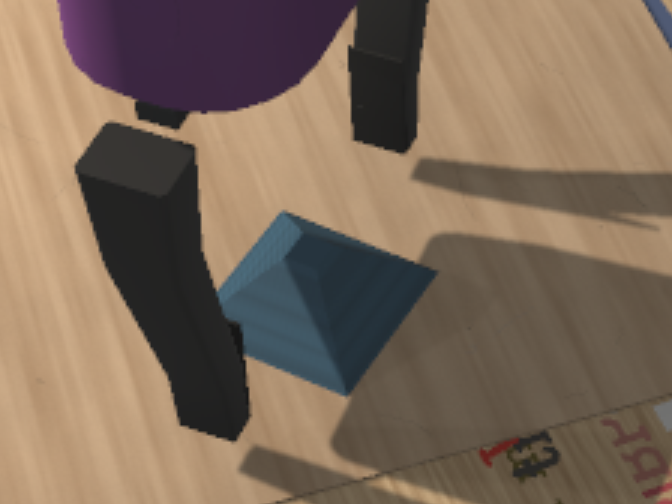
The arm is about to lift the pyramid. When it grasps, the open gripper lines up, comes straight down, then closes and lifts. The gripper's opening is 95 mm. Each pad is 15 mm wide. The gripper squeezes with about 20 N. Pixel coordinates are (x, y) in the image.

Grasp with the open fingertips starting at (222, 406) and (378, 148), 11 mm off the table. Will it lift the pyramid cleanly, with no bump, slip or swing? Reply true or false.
false
